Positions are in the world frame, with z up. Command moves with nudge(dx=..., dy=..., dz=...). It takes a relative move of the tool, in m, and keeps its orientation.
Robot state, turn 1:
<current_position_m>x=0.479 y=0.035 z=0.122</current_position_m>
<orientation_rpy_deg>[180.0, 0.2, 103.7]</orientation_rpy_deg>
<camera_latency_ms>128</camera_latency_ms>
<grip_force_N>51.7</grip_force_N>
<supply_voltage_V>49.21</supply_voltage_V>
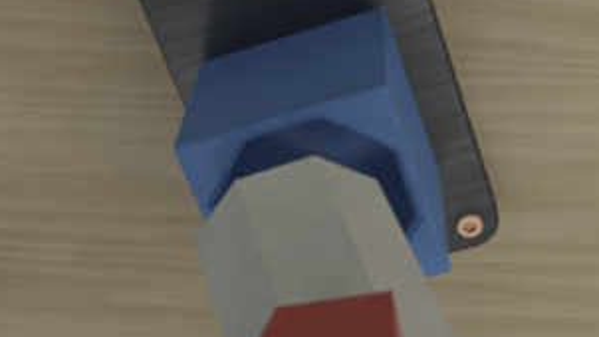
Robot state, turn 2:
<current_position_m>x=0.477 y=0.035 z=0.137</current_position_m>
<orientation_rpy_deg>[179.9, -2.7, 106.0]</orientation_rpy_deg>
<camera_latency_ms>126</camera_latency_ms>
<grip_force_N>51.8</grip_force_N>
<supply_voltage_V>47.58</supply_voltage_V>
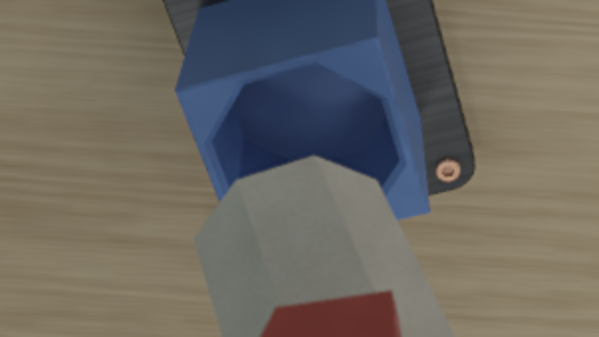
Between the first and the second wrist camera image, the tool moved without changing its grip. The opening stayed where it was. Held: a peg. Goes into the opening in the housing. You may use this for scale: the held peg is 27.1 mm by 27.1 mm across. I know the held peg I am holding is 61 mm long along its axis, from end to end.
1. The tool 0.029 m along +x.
nudge(dx=0.029, dy=0.000, dz=0.000)
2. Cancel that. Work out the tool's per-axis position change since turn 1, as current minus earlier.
x=-0.002 y=0.000 z=0.015
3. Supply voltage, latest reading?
47.58 V
